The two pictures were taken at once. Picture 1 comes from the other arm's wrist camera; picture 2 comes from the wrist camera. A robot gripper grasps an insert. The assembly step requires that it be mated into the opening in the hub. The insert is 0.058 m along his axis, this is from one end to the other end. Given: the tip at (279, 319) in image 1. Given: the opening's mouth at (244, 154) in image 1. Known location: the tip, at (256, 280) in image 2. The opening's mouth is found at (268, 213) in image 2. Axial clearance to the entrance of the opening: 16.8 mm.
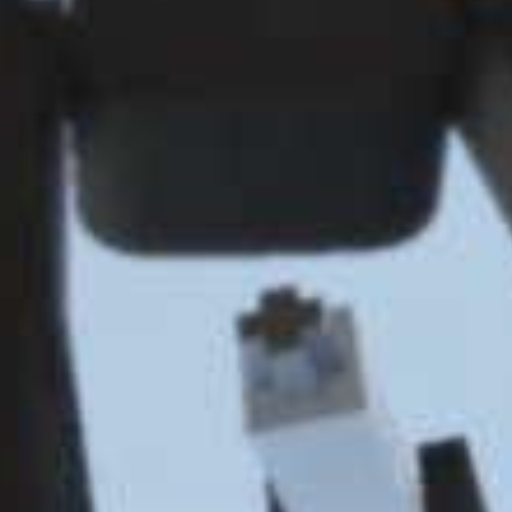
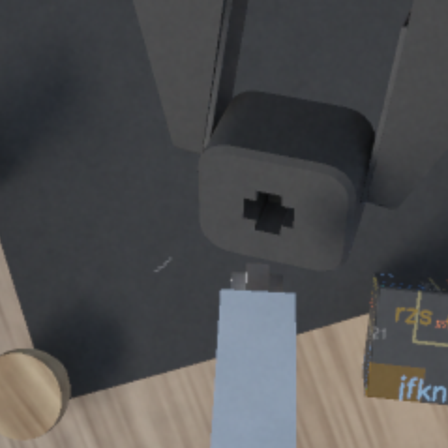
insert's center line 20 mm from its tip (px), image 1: (331, 442)
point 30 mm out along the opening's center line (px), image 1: (236, 388)
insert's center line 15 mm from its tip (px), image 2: (253, 364)
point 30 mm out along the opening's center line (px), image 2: (205, 356)
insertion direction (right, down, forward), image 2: [0.36, -0.65, 0.67]
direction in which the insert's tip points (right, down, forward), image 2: [0.10, -0.69, 0.72]
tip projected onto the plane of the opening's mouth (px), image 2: (287, 205)
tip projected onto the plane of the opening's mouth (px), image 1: (288, 177)
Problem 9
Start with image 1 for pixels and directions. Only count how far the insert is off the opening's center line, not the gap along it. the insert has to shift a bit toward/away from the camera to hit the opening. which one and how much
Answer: away, 2.3 mm
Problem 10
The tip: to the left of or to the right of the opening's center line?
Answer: right
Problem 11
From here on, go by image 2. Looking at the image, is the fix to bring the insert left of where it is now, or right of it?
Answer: The fix is to bring it left.
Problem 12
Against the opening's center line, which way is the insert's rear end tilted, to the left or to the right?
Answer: right
